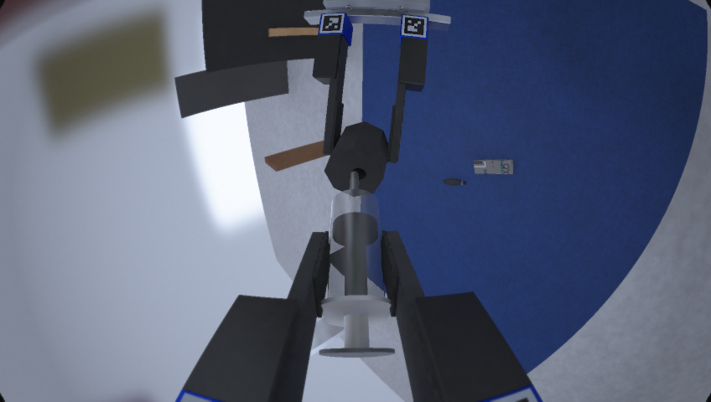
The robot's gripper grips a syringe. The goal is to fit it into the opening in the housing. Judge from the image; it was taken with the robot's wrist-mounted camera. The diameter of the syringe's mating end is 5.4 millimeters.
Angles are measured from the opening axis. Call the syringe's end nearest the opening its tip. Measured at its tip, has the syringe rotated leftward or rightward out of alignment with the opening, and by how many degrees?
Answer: Leftward, 14°

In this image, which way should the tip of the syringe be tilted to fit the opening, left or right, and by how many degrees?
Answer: Right, 14 degrees

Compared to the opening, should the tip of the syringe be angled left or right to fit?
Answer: Right.

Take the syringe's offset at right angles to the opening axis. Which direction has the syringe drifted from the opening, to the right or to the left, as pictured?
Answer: It has drifted to the left.

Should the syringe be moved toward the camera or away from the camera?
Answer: away from the camera

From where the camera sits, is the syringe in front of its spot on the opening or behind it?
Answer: in front

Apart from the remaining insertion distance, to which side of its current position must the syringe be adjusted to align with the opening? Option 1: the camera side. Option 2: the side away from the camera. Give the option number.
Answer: 2

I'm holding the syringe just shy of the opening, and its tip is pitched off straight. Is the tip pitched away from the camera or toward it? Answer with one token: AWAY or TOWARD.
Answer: TOWARD

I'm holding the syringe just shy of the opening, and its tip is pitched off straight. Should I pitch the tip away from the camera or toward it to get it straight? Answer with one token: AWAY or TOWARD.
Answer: AWAY

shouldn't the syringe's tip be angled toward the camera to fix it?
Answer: no
